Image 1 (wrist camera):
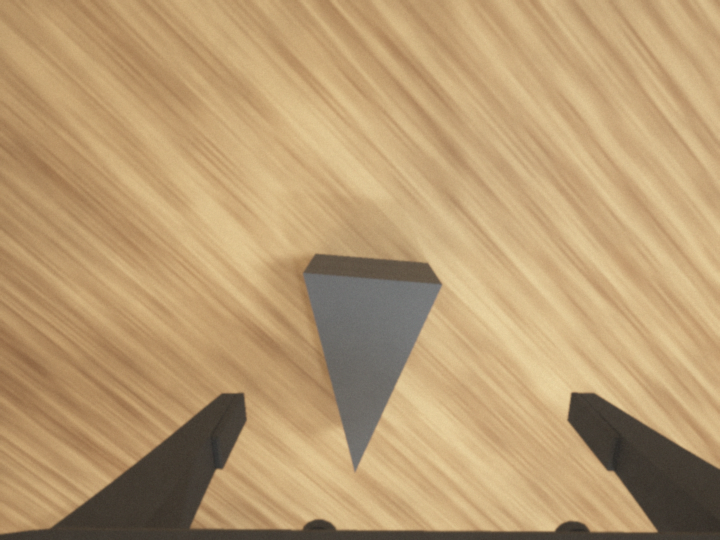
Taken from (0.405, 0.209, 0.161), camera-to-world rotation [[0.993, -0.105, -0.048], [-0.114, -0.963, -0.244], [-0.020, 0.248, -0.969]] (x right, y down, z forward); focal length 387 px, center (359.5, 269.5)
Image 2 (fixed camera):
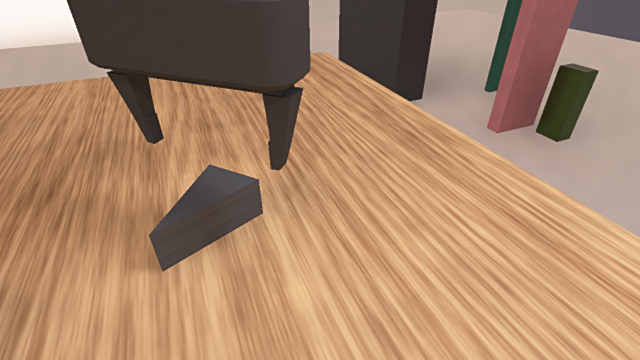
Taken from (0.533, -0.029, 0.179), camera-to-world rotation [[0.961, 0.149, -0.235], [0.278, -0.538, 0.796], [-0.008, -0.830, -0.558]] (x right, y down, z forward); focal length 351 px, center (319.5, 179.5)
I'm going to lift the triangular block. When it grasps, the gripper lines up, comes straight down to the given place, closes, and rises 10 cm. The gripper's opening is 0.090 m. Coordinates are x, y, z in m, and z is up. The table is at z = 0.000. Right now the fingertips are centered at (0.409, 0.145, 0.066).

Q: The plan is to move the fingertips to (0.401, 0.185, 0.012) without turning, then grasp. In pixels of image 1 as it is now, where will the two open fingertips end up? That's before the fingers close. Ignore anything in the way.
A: (248, 237) and (478, 235)

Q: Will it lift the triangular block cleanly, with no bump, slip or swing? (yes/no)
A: no

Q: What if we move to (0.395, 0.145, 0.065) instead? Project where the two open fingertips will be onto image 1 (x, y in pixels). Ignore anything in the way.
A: (200, 409) and (518, 409)
